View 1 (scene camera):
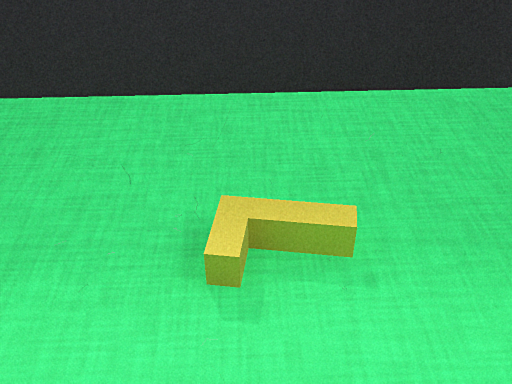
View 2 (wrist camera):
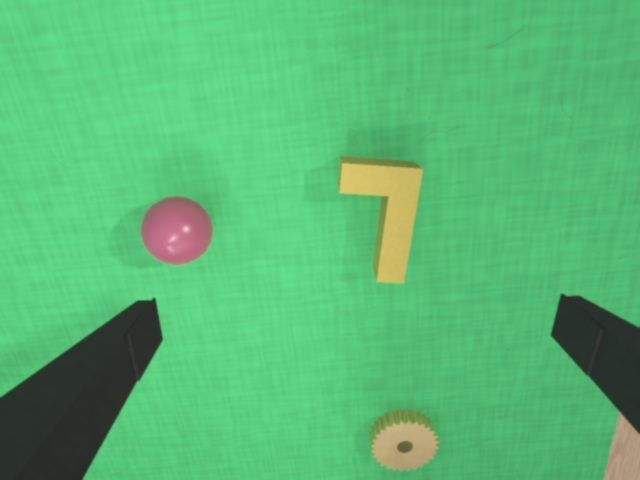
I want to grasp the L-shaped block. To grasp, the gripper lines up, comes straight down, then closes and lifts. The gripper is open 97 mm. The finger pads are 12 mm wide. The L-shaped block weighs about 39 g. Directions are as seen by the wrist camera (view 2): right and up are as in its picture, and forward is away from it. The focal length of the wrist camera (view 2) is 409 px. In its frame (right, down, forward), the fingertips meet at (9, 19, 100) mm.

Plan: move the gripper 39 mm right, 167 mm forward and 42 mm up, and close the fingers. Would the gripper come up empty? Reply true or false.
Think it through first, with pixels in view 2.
Open fingertips: (320, 205) and (468, 204)
Their height above the table: 6 mm
Way in: clear.
The fingers overlap it by 17 mm from their tips.
Width at the pads: 18 mm
Once gripped, the pads press on it head-on.
Weight: about 39 g
Center of mass: (386, 209), 7 mm horizontally from the middle of where it's gripped
The pads can hold that.
Answer: false

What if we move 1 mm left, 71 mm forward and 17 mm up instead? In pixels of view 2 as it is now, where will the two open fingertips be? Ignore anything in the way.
(223, 245) and (454, 243)

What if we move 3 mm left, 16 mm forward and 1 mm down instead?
(172, 312) and (513, 308)
